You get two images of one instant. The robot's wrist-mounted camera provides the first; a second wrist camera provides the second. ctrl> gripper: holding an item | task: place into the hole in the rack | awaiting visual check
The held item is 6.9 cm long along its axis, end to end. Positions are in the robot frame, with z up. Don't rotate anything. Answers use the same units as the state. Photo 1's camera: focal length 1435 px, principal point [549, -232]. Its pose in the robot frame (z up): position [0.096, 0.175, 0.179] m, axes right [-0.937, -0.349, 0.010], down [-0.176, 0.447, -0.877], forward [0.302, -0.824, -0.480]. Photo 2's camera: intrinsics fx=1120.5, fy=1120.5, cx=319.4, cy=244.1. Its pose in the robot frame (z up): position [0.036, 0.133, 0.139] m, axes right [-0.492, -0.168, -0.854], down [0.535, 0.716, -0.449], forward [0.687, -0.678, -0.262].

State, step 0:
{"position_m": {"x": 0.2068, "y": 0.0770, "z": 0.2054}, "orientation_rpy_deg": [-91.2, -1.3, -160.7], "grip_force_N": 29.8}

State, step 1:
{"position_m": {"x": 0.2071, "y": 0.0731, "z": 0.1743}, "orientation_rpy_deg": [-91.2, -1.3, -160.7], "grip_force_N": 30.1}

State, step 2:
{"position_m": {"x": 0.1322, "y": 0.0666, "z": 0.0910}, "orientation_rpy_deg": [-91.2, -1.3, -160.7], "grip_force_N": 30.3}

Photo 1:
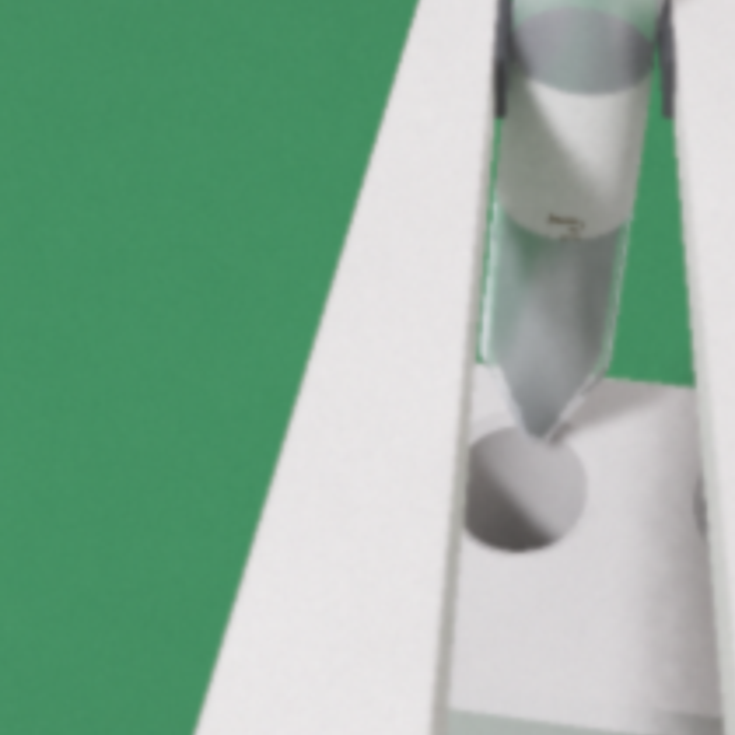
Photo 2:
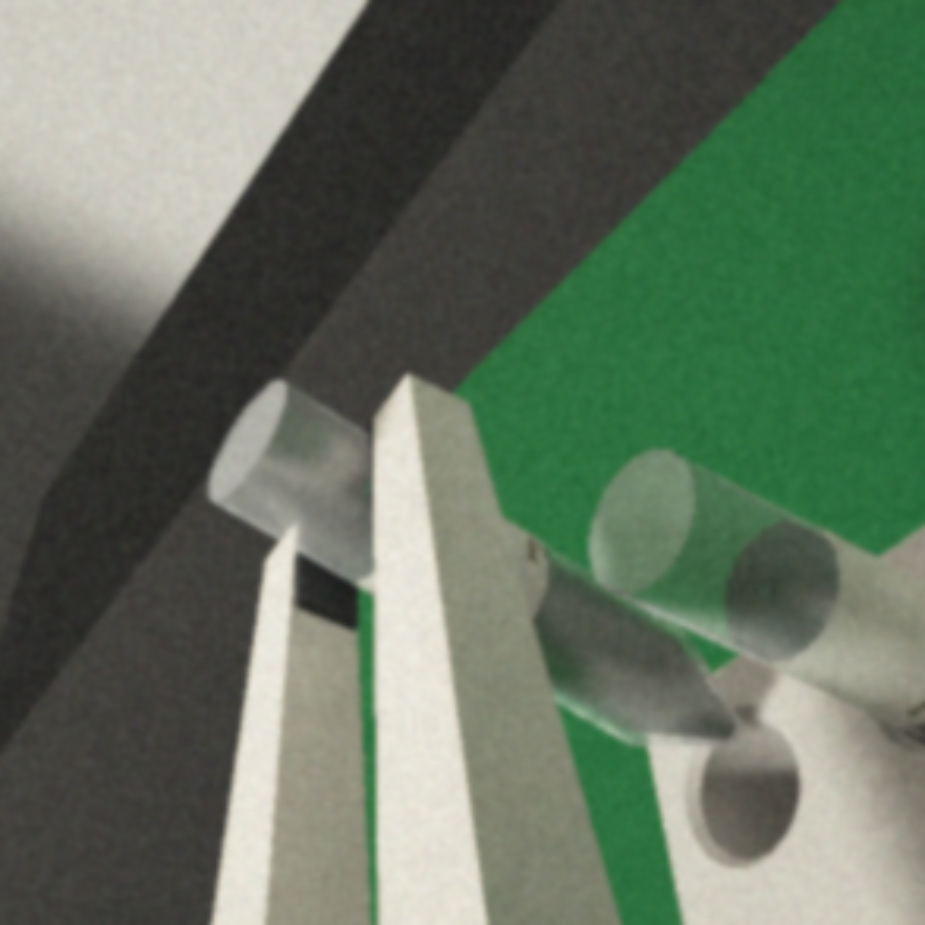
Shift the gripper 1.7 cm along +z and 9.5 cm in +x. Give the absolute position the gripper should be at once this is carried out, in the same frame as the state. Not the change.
{"x": 0.2272, "y": 0.0666, "z": 0.1080}
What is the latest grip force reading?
30.3 N
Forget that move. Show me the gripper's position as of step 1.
{"x": 0.2071, "y": 0.0731, "z": 0.1743}
